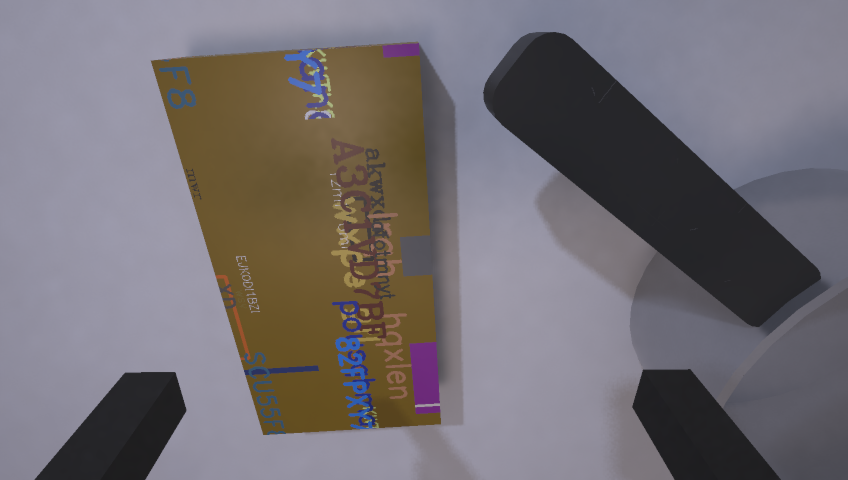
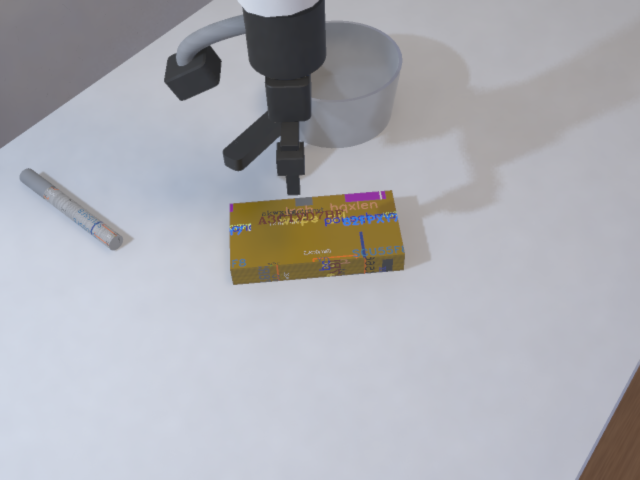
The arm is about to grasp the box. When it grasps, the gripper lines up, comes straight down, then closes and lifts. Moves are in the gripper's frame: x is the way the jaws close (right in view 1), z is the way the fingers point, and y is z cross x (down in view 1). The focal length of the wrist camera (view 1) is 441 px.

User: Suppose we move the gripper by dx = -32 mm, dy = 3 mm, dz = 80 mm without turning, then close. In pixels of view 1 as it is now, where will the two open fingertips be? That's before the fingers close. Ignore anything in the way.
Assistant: [199, 238] and [452, 238]

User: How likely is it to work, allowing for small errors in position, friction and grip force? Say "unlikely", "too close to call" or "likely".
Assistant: likely

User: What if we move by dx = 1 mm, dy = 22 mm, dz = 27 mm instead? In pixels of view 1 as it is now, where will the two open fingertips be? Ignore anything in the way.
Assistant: [248, 376] and [579, 374]

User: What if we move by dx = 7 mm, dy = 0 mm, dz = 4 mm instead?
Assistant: [227, 372] and [658, 369]
